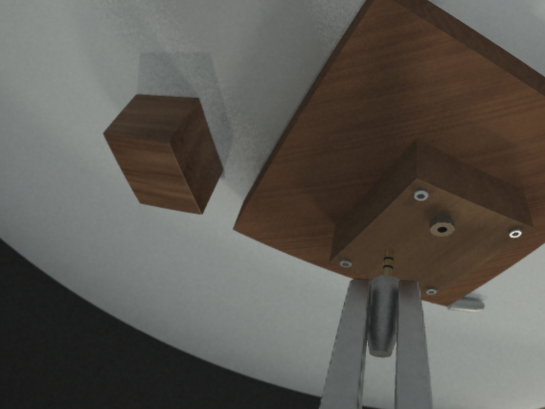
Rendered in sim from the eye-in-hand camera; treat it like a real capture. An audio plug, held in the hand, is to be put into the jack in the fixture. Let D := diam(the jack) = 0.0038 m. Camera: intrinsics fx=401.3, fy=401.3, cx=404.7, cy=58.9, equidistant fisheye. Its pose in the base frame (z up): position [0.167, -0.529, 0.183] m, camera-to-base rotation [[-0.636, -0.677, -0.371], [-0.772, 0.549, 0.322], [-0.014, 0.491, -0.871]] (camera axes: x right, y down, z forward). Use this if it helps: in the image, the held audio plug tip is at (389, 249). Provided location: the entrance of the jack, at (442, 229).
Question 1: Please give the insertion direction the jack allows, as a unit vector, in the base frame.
[0.00, 0.00, -1.00]
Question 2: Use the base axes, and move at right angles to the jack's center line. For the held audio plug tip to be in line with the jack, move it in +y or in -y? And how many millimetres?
-y, 14.3 mm
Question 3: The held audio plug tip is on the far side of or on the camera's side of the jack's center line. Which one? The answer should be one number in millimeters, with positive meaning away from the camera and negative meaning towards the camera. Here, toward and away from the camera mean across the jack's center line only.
-1.2
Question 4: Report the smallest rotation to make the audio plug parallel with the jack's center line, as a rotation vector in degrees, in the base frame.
[0, -2, 0]
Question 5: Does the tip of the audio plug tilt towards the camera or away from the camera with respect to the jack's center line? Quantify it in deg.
Away, 1°
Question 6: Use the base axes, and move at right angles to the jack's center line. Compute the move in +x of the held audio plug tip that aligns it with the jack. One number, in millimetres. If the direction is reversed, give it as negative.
-12.7
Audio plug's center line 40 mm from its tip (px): (380, 353)
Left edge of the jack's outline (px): (437, 229)
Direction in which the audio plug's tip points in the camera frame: [0.04, -0.47, 0.88]
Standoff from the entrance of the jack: 9.8 mm
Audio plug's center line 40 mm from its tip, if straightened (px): (384, 354)
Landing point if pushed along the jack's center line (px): (390, 228)
